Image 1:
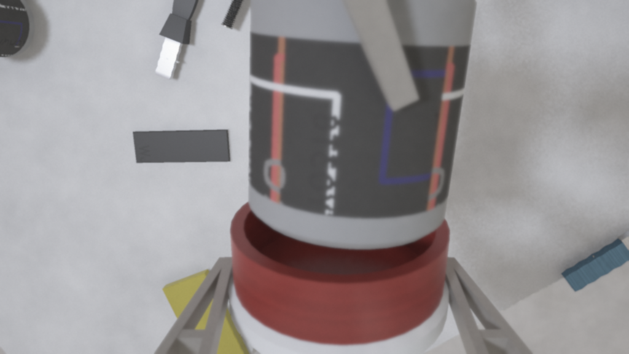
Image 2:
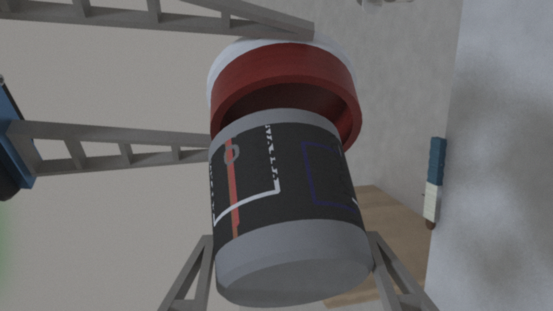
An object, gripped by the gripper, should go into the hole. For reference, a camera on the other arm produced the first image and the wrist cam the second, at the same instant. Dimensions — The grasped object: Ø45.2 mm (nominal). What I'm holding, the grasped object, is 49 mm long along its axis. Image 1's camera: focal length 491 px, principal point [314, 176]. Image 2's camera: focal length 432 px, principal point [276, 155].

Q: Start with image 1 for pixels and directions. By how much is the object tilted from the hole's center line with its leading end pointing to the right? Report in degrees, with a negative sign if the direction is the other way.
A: -3
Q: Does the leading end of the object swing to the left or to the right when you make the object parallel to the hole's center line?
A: right
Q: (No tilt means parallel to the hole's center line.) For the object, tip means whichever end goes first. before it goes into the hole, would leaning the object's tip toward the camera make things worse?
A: yes
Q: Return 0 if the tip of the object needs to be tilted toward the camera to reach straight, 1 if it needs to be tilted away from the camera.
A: 1
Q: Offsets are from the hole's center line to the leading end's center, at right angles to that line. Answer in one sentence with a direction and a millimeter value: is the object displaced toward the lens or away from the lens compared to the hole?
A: It is displaced 4.8 mm toward the lens.
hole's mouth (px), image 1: [339, 221]
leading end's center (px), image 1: [345, 208]
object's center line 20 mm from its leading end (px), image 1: [351, 125]
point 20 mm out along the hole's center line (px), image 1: [340, 144]
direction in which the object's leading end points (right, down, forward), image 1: [-0.05, 0.95, 0.32]
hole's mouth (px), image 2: [286, 132]
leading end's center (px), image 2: [274, 147]
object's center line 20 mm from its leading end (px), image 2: [282, 197]
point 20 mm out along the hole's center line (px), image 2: [292, 178]
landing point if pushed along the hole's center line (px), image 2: [272, 134]
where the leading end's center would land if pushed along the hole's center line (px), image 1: [344, 230]
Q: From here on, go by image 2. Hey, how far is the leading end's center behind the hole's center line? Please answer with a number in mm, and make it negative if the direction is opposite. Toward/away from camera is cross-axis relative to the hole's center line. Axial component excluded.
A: 0.3
